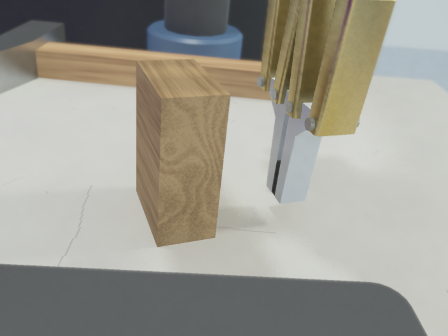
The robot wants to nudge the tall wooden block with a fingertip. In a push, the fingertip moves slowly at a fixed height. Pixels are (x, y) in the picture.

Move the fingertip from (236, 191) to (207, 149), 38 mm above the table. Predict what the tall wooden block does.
It slides, and turns counterclockwise by about 5° (seen from above).
